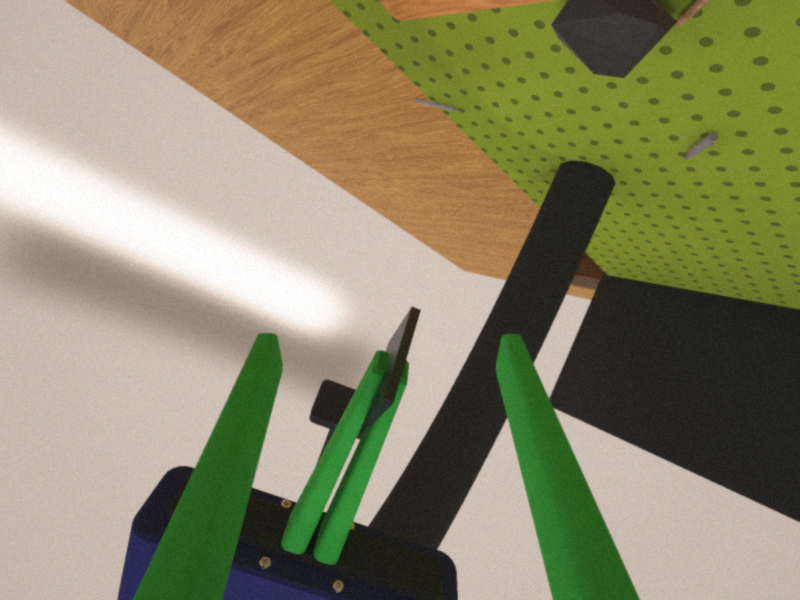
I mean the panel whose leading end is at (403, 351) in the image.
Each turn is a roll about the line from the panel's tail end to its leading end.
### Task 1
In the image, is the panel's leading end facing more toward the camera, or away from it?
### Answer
Toward
